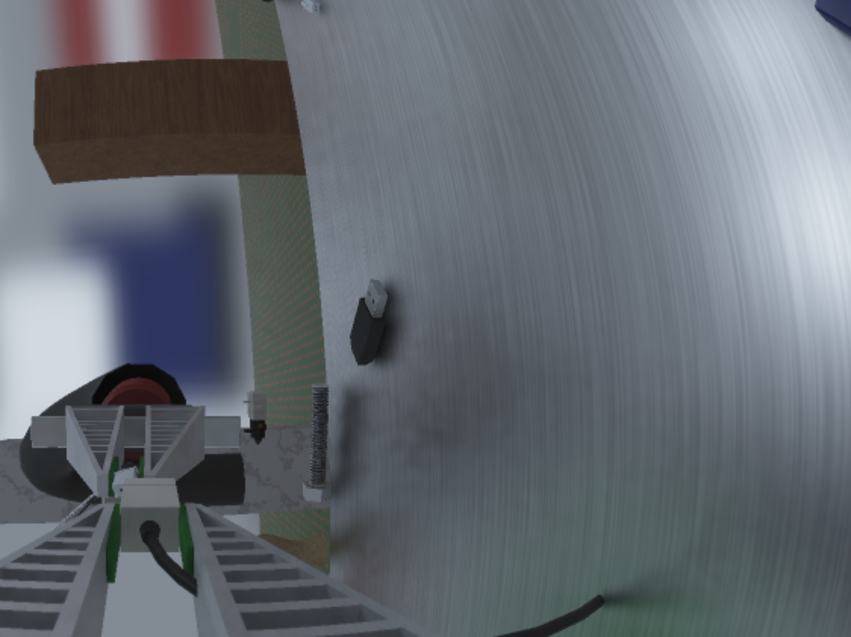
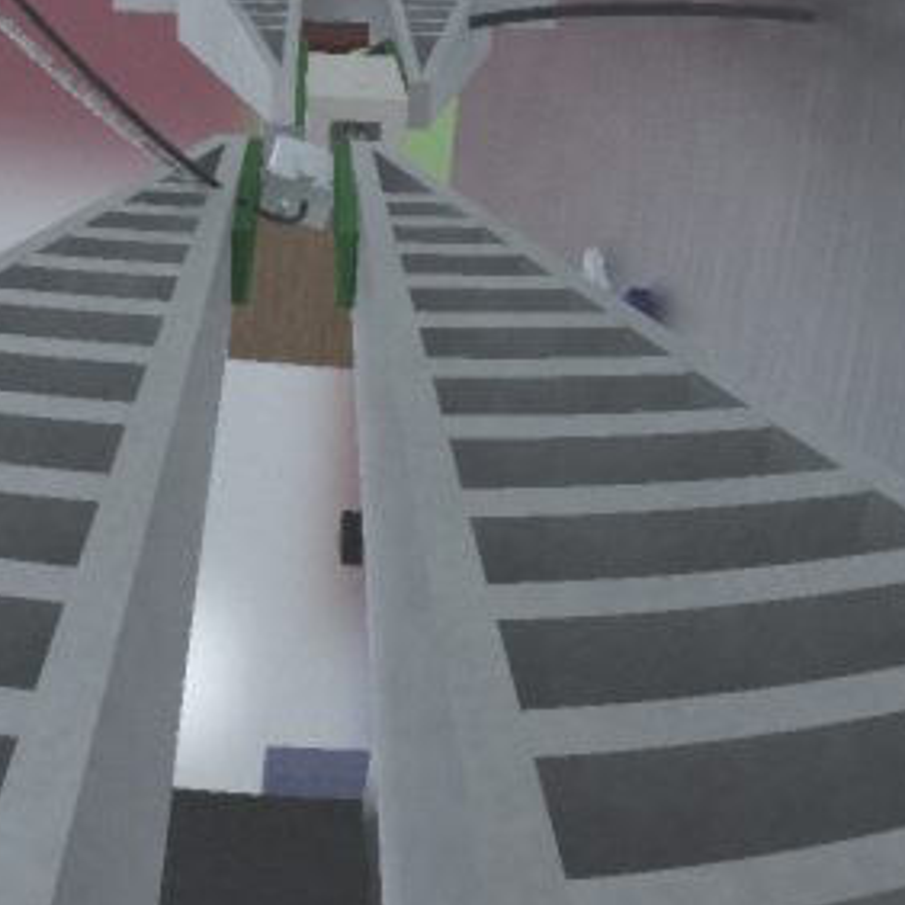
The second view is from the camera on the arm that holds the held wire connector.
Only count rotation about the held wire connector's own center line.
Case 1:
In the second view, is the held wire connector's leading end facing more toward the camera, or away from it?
away
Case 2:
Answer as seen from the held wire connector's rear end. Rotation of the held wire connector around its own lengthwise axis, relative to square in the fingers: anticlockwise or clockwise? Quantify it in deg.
clockwise, 16°
